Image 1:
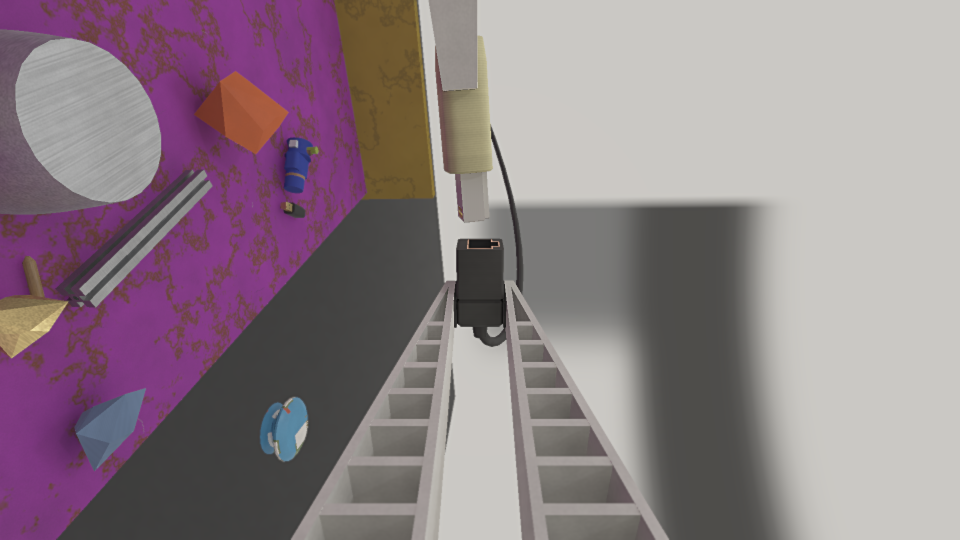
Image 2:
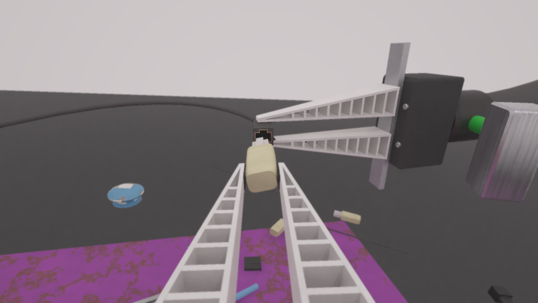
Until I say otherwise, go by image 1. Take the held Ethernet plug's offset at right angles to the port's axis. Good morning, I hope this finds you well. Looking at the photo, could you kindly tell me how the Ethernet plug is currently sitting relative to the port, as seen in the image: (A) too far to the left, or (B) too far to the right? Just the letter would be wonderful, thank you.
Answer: A

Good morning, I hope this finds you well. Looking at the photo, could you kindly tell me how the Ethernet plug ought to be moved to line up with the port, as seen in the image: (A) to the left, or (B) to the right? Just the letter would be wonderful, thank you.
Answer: B

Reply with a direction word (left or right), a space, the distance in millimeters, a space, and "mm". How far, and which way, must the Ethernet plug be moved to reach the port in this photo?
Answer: right 2.8 mm

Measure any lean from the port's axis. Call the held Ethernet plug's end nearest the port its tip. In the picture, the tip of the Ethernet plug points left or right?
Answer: right

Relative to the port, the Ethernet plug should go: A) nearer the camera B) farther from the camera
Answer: A

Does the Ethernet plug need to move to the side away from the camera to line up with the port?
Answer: No

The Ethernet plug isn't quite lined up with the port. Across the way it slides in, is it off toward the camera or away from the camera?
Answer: away
